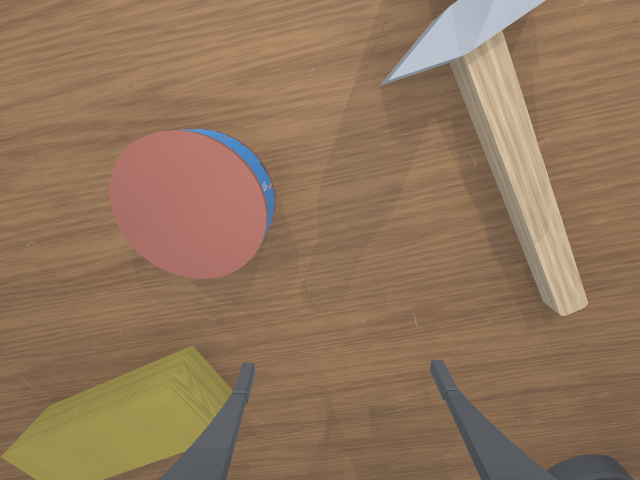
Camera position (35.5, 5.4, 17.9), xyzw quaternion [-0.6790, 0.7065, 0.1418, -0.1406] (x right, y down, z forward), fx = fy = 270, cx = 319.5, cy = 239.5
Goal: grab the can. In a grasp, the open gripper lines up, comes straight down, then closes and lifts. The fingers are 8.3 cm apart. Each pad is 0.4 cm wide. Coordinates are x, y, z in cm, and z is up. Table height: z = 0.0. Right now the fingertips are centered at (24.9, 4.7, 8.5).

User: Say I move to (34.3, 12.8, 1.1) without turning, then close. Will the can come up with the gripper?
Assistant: No
